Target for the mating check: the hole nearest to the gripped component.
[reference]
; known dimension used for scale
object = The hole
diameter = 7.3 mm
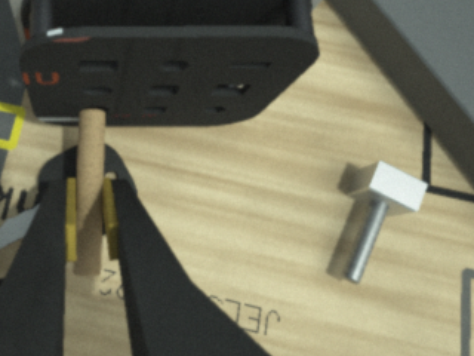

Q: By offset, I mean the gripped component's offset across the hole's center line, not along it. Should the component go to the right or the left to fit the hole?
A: It should go to the right.
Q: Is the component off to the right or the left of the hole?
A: It's off to the left.
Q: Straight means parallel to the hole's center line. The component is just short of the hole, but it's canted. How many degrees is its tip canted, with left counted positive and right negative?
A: -2°
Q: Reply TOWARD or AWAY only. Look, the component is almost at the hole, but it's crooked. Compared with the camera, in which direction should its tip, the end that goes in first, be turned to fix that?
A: AWAY
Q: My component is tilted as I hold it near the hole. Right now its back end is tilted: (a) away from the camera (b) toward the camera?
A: a
